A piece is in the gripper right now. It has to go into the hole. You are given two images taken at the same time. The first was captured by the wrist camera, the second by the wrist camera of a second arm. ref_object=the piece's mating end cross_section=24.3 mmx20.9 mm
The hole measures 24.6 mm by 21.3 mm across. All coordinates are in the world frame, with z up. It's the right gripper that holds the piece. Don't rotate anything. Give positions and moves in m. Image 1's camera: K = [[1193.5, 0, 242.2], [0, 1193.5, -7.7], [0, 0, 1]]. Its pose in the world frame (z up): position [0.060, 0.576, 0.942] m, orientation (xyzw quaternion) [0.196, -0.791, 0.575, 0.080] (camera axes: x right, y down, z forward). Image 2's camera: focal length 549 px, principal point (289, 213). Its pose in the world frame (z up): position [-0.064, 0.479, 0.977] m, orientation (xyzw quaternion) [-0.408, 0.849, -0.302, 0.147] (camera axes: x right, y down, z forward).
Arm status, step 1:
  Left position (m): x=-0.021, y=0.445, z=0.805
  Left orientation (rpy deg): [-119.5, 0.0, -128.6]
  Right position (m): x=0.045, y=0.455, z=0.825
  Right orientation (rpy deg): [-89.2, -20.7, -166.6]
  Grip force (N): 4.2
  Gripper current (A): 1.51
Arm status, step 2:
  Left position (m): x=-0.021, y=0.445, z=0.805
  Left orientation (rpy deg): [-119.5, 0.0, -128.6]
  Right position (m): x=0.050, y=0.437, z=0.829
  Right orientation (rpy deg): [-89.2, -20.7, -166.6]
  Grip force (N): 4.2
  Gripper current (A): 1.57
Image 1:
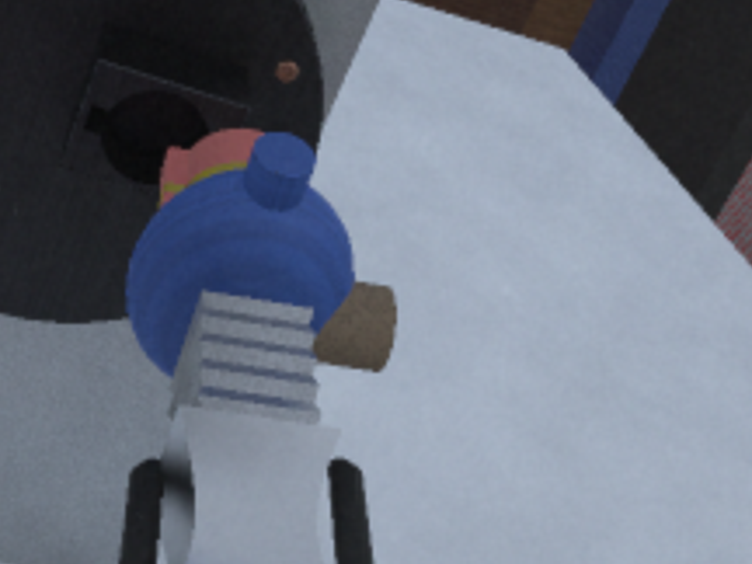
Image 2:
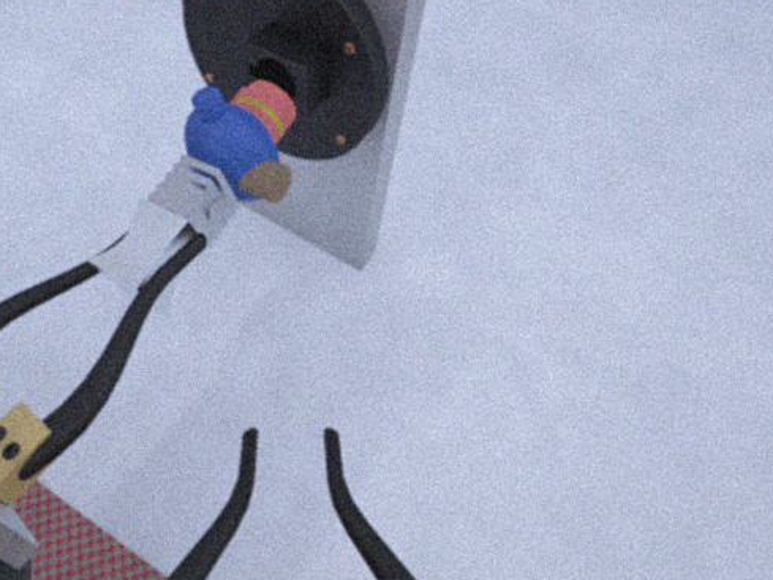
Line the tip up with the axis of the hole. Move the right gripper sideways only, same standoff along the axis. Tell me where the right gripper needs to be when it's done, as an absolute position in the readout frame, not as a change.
x=0.063, y=0.441, z=0.820
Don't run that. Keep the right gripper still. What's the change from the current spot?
x=0.000, y=0.000, z=0.000
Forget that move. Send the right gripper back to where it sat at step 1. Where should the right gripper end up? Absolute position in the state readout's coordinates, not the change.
x=0.045, y=0.455, z=0.825
